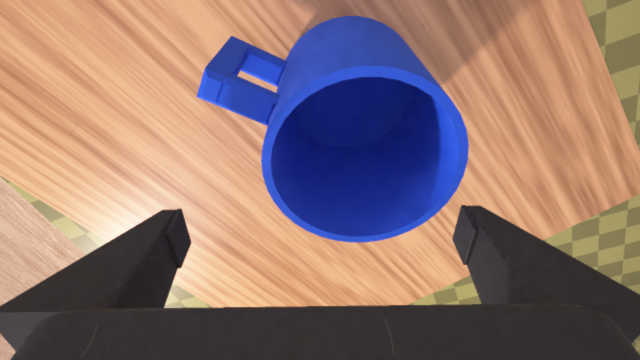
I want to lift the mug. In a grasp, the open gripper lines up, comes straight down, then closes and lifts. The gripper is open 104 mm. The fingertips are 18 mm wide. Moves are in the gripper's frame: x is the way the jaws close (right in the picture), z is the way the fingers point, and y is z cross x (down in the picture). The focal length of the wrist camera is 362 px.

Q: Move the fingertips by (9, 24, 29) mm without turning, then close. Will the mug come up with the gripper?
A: No

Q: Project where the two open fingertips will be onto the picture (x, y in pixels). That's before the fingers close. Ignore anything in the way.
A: (234, 222) and (446, 220)

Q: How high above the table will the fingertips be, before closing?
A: 61 mm
